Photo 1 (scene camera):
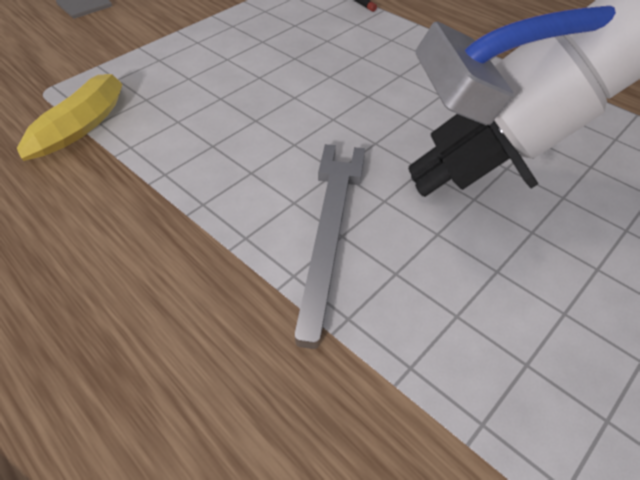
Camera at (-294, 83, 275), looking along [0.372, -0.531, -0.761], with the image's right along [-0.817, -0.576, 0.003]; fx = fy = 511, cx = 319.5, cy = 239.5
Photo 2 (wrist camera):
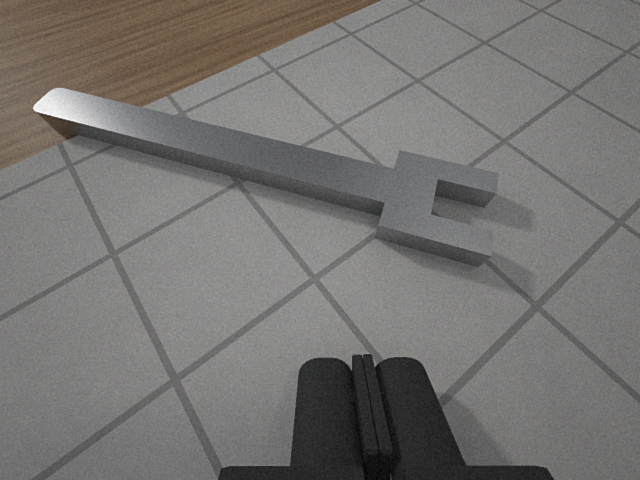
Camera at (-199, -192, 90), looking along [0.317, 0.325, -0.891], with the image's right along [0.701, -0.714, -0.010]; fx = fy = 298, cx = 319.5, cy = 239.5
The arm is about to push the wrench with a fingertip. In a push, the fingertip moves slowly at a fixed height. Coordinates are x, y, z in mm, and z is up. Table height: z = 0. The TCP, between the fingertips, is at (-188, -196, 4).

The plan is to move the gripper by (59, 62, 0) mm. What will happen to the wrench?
It slides, and turns counterclockwise by about 20° (seen from above).

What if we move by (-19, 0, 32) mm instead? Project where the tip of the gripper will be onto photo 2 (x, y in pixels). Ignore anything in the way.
(299, 458)

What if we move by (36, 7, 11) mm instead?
(431, 251)
